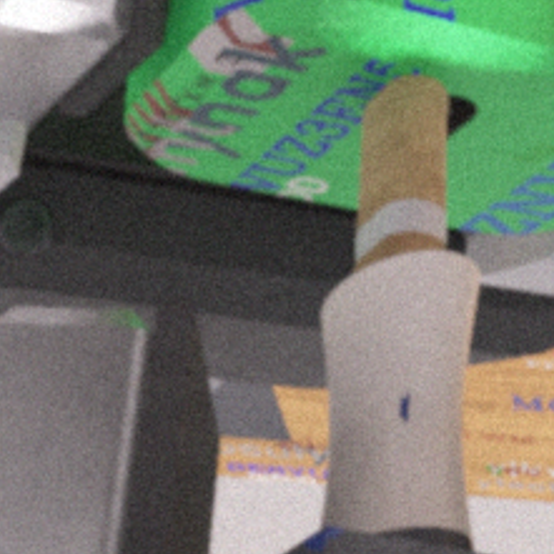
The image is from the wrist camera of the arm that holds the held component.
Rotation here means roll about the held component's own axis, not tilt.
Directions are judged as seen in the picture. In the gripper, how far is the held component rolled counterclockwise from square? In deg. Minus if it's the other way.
-26
